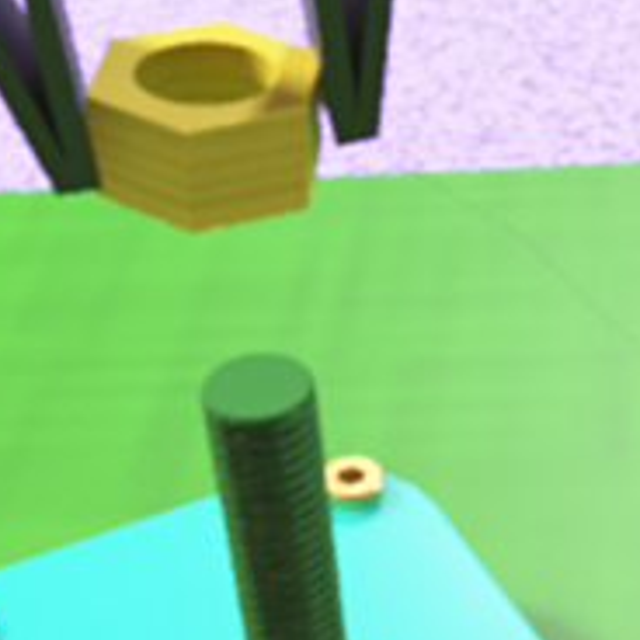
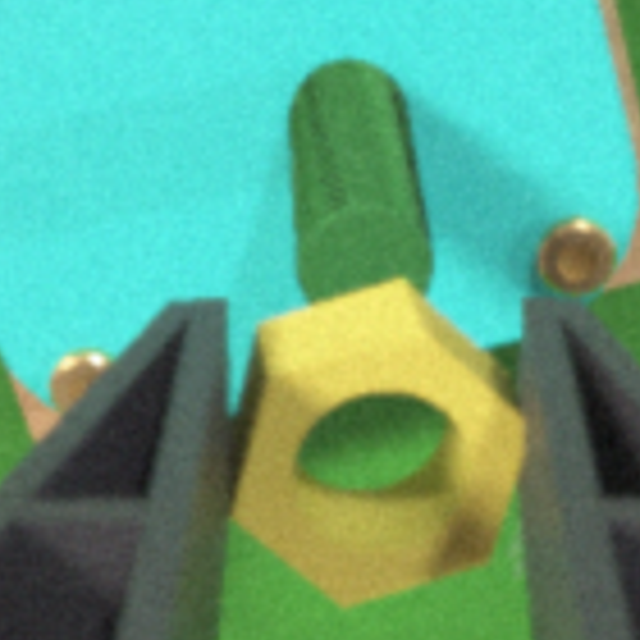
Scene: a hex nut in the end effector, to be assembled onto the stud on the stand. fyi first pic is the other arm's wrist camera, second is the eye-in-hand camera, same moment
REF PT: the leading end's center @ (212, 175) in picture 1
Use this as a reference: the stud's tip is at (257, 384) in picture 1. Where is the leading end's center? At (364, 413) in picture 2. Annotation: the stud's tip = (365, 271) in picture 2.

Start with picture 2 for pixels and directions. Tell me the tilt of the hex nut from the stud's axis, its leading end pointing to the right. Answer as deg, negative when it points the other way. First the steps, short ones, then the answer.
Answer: Leading end at (364, 413)
10 mm back along its center line: (390, 502)
If it were straight, that would be at (373, 507)
The difference has a component of 18.2 px to the right
At about 21.73 px/mm, that's 18.2 / 21.73 = 0.8 mm
Its tail end leans asin(0.8 / 10) = 5° that way, so its leading end points to the left
So: -5
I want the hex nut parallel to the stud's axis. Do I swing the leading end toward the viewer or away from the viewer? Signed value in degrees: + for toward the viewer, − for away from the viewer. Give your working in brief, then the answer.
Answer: Leading end at (364, 413)
10 mm back along its center line: (390, 502)
If it were straight, that would be at (373, 507)
The difference has a component of 3.0 px toward the viewer
At about 19.19 px/mm, that's 3.0 / 19.19 = 0.2 mm
Its tail end leans asin(0.2 / 10) = 1° that way, so its leading end points away from the viewer
So: 1
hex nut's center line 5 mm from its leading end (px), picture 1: (207, 100)
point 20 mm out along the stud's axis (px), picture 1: (216, 120)
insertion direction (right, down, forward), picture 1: [0.01, 0.72, 0.69]
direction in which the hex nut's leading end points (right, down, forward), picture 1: [-0.06, 0.75, 0.66]
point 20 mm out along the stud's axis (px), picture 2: (383, 428)
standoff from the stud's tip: 16.8 mm
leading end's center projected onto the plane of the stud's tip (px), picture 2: (351, 283)
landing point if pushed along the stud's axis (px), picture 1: (246, 392)
